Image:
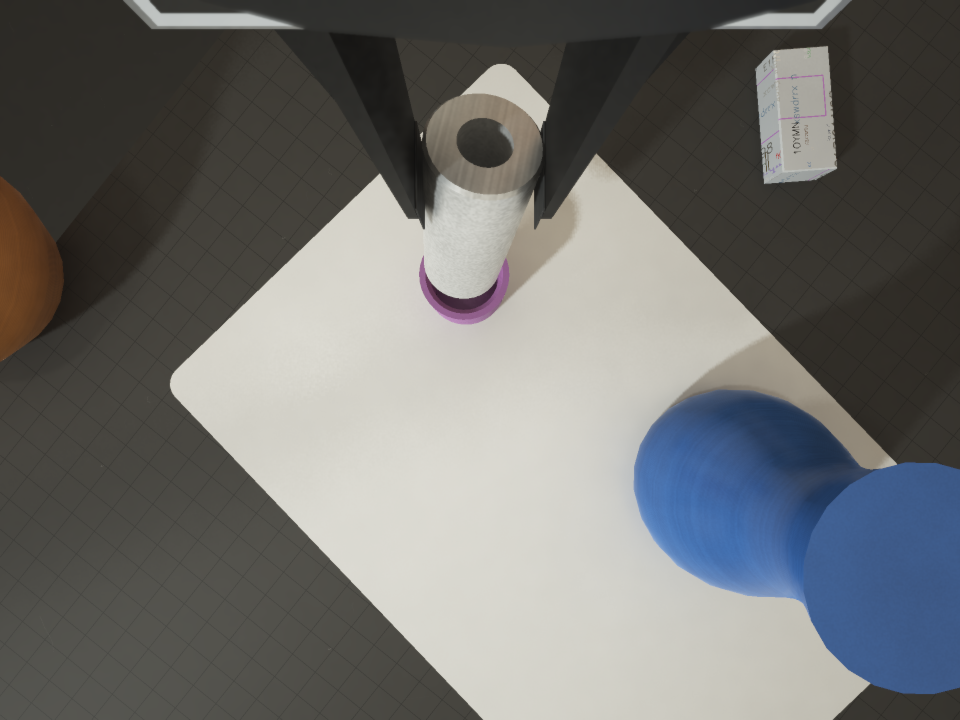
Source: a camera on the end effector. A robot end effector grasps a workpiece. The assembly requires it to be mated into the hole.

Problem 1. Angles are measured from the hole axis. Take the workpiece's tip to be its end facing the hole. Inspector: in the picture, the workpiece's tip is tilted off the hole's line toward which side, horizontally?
Left
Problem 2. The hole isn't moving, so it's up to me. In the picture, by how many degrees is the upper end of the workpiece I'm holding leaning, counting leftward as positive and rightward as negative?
-7°
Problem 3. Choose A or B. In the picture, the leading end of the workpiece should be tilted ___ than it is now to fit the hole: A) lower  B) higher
B
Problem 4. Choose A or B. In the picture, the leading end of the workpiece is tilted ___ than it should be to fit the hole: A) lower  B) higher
A
